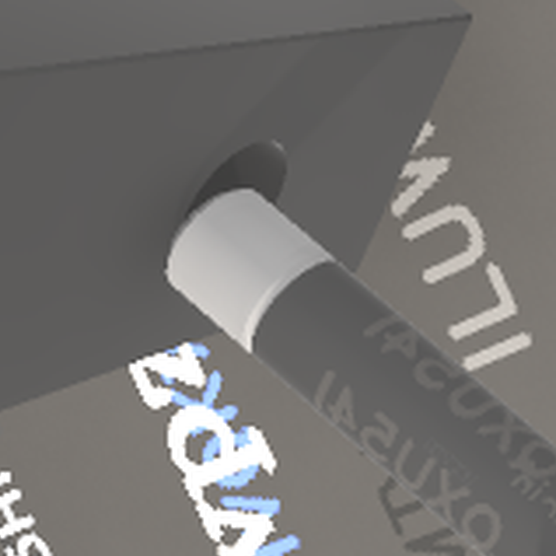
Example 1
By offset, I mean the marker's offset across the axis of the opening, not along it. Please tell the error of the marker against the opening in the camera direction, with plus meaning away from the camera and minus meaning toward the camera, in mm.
-5.1 mm

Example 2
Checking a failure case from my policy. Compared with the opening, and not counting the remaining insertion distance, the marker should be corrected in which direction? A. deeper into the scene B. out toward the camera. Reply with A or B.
A

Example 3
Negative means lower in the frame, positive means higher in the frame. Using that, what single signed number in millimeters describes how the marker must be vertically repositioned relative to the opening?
+3.5 mm

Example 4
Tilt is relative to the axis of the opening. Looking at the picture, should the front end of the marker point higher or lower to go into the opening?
lower

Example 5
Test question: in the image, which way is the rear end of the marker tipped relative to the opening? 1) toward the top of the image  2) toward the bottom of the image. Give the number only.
2
